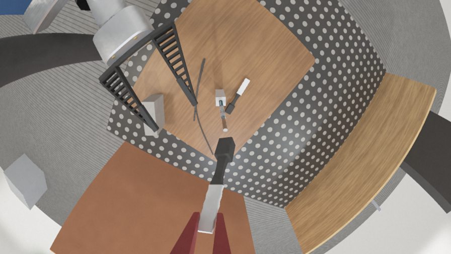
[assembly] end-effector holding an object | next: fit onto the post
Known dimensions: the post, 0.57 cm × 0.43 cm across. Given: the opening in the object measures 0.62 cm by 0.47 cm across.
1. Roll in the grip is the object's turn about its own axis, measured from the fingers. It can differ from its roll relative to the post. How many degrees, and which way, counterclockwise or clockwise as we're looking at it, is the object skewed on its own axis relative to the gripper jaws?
16 degrees counterclockwise
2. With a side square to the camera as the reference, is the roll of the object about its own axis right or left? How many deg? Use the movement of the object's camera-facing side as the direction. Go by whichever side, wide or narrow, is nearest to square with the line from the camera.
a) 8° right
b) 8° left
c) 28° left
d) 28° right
c
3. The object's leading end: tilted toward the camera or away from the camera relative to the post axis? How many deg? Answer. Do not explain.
Toward, 14°
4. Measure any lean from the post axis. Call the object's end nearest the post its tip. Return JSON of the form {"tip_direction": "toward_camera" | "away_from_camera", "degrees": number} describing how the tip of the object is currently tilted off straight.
{"tip_direction": "toward_camera", "degrees": 14}
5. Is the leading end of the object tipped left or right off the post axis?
Right
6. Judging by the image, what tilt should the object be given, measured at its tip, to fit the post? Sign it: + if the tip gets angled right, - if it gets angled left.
-16°
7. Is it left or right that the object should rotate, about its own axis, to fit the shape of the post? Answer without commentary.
Right
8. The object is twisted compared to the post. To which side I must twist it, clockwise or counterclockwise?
Clockwise
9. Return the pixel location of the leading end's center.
[227, 141]
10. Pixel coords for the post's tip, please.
[225, 130]
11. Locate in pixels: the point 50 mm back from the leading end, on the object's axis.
[217, 179]
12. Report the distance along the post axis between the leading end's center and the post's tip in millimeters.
Hard to tell at this size: about 23 to 45 mm. A closer look would help.
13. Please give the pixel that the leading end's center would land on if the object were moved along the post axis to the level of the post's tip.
[225, 130]
